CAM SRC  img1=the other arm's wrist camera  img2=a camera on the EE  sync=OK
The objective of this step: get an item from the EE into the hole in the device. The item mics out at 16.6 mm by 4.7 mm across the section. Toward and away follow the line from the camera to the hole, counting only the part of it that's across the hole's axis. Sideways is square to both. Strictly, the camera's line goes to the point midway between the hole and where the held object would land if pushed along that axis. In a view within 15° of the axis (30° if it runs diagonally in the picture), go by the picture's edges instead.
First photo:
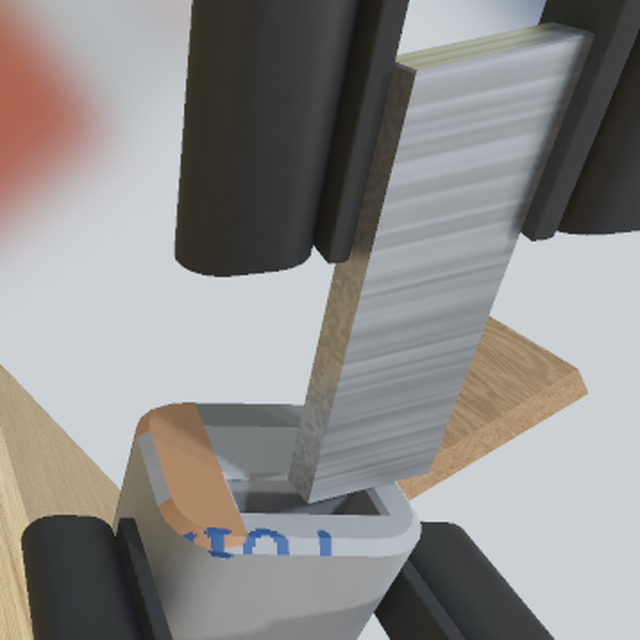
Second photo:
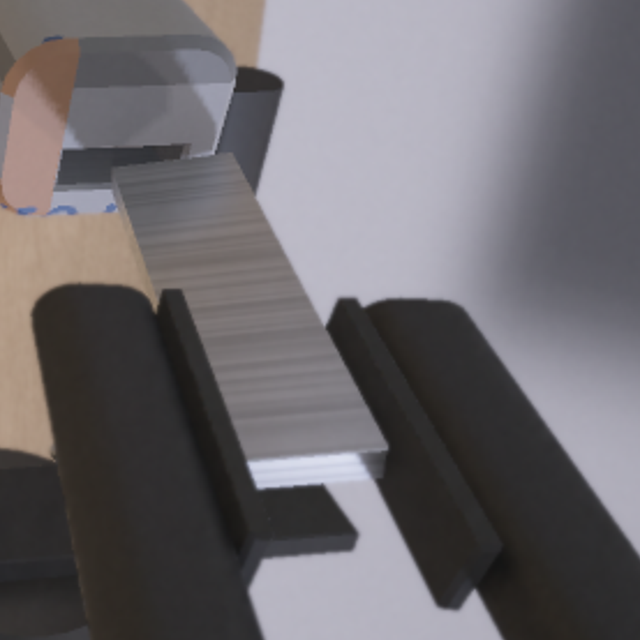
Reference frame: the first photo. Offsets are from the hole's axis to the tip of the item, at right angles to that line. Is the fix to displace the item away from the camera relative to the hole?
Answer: No
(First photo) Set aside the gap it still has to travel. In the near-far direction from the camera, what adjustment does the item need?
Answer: Move it nearer the camera.
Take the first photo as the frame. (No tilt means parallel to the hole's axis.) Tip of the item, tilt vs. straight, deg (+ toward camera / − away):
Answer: -5°
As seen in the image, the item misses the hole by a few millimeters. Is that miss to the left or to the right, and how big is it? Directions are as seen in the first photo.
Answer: To the right, 4.8 mm
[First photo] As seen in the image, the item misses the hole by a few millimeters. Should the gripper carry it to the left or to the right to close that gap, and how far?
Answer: To the left, 4.8 mm
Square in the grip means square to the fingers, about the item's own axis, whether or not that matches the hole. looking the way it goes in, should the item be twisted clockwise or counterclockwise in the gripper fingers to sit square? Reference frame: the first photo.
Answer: clockwise
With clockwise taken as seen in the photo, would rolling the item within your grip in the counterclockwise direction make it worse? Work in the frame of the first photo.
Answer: Yes
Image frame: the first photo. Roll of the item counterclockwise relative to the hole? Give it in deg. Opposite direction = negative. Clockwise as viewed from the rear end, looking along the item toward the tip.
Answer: 12
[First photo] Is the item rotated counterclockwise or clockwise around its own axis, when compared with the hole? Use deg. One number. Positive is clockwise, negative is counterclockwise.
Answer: -12
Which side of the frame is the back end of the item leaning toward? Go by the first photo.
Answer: Left
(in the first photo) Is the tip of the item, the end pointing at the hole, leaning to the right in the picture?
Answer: Yes
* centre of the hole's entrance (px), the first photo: (303,493)
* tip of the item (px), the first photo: (357,477)
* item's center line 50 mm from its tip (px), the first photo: (478,74)
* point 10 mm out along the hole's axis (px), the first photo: (329,435)
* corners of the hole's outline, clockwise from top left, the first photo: (227,475), (362,478), (383,511), (241,509)
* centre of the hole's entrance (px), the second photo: (121,167)
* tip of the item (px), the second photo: (170,172)
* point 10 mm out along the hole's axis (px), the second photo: (147,208)
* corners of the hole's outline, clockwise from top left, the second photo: (64,152), (186,147), (176,182), (57,187)
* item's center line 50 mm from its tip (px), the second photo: (290,452)
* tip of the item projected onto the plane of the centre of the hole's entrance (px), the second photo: (164,162)
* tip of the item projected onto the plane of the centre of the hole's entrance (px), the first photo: (350,491)
